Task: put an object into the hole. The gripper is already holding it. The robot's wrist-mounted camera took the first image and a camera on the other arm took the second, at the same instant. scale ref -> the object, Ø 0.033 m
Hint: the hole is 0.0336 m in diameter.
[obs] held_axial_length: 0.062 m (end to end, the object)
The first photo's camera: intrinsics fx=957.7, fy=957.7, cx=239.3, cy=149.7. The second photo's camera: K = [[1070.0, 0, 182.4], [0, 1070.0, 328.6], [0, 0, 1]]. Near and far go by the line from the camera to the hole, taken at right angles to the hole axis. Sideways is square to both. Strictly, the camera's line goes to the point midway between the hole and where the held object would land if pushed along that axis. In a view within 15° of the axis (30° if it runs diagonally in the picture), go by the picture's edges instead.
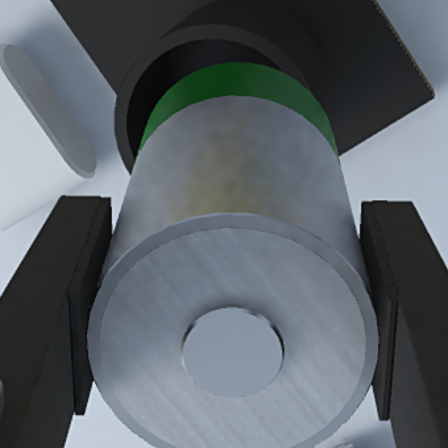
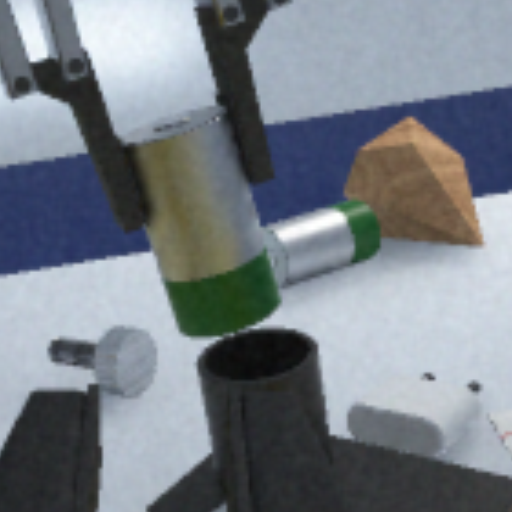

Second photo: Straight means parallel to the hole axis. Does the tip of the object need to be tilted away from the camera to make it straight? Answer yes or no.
yes
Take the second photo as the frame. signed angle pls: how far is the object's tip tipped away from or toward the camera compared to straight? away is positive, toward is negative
-3°
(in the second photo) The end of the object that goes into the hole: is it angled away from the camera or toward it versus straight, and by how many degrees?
Toward the camera, 3°
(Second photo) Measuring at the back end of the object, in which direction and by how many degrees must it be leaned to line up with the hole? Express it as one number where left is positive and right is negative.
-7°
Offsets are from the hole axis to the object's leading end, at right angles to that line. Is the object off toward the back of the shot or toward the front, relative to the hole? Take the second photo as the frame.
Toward the front
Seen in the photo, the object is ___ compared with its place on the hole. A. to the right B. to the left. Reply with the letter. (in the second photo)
B
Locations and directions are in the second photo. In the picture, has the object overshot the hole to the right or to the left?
It has overshot to the left.
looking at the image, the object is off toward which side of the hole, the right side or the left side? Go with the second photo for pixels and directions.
the left side
